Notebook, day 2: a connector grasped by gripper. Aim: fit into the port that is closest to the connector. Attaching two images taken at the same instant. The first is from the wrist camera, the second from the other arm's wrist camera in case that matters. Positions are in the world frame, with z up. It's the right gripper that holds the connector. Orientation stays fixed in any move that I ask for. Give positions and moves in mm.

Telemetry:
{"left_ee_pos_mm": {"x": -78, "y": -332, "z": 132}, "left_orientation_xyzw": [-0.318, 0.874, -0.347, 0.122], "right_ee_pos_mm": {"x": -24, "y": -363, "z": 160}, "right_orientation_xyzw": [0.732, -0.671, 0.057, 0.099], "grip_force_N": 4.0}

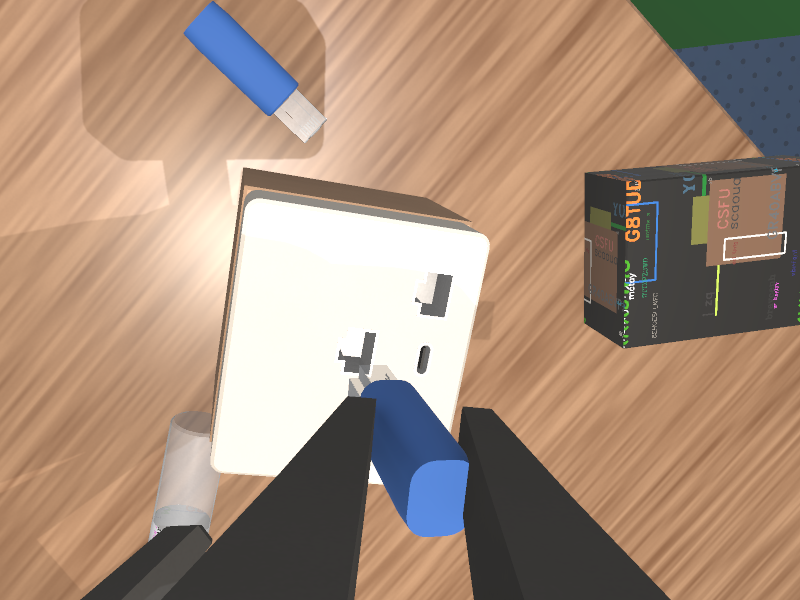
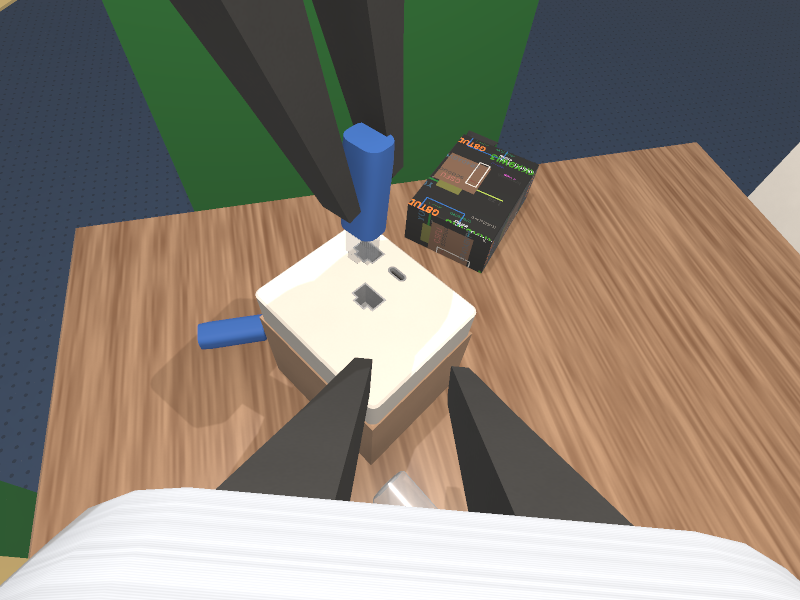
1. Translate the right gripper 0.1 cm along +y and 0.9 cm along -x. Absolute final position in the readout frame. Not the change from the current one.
{"x": -33, "y": -362, "z": 160}
